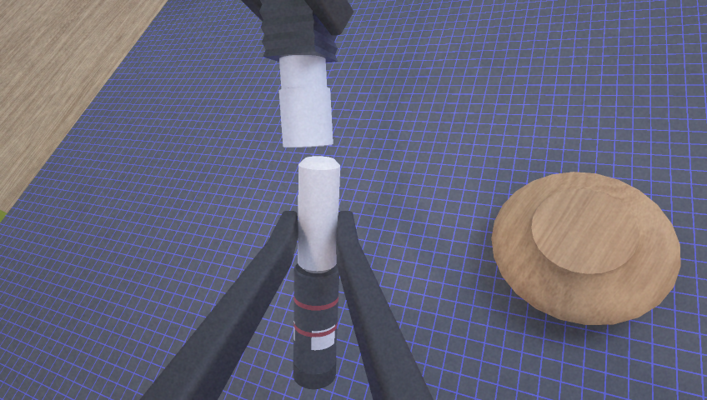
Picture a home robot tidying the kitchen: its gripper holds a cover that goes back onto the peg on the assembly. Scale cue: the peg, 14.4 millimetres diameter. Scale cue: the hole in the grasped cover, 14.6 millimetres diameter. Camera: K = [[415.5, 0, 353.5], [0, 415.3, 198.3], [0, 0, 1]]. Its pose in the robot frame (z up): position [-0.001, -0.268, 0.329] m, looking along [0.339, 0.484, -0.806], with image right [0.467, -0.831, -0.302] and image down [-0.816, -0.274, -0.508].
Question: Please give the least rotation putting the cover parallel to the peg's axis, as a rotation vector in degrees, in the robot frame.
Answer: [6, -3, -6]

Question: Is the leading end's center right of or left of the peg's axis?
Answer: left

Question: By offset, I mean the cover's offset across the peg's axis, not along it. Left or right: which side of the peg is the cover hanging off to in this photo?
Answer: left

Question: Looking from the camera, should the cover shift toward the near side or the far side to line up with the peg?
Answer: Near side

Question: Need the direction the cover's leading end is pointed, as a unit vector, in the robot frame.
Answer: [-0.73, -0.22, -0.65]

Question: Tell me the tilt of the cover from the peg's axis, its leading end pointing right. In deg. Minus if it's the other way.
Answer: 4.6

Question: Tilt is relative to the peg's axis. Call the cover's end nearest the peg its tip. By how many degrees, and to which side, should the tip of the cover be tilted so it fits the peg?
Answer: 4.6° to the left

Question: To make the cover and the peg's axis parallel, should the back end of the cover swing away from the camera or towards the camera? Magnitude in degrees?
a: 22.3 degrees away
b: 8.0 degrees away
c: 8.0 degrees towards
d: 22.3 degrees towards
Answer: c

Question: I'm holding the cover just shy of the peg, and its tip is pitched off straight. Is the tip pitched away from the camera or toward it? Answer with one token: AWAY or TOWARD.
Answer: TOWARD
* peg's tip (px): x=319, y=159
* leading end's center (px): x=308, y=146
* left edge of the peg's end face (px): x=304, y=158
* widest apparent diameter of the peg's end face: 30 px
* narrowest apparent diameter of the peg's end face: 6 px
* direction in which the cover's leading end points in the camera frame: [0.04, 0.98, 0.17]
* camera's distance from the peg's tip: 14.4 cm
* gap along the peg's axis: 0.002 m
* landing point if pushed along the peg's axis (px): x=308, y=150
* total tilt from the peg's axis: 9.2 degrees
